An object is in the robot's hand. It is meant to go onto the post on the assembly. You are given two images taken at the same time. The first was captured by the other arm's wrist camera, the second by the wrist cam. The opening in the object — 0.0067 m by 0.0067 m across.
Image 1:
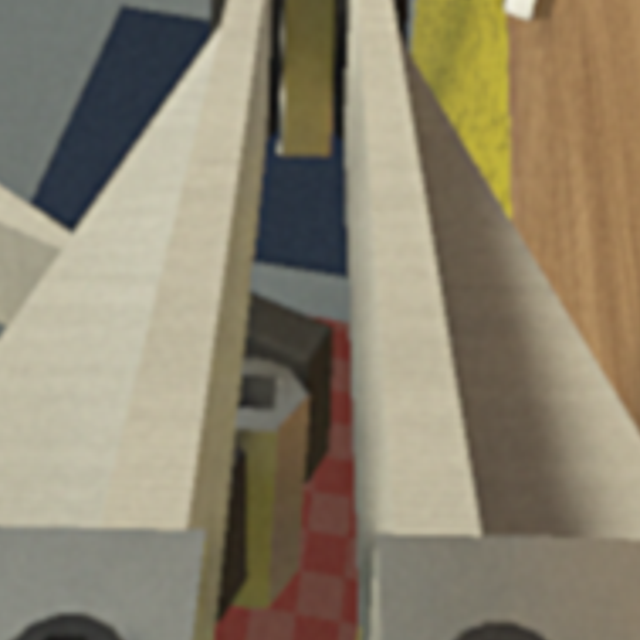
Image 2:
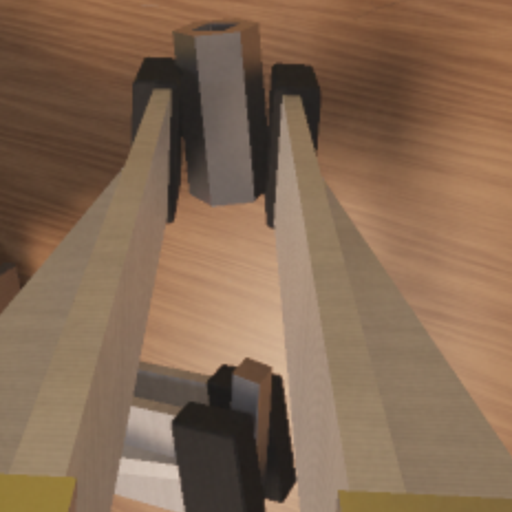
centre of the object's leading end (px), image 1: (253, 391)
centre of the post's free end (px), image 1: (305, 139)
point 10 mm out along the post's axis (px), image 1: (303, 199)
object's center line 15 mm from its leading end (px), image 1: (249, 476)
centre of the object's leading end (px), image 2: (230, 191)
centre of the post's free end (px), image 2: (252, 370)
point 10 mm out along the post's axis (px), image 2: (254, 327)
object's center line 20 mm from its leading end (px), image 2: (221, 89)
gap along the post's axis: 0.041 m
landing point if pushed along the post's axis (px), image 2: (222, 380)
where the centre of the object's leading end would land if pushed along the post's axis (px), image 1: (257, 156)
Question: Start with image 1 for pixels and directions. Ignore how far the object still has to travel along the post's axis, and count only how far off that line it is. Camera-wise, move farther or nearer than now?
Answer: Farther
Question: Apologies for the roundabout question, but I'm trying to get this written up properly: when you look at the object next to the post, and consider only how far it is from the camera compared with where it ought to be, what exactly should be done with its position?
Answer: Move it farther from the camera
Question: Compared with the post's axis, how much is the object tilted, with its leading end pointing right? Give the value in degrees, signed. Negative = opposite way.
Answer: 1.3
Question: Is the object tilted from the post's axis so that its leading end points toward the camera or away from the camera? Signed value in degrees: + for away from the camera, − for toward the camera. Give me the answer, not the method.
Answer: 7.8
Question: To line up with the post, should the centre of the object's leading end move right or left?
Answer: right
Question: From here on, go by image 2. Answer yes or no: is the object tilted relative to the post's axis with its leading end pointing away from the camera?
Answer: no
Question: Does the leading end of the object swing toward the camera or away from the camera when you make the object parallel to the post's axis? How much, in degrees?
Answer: 2.5° away
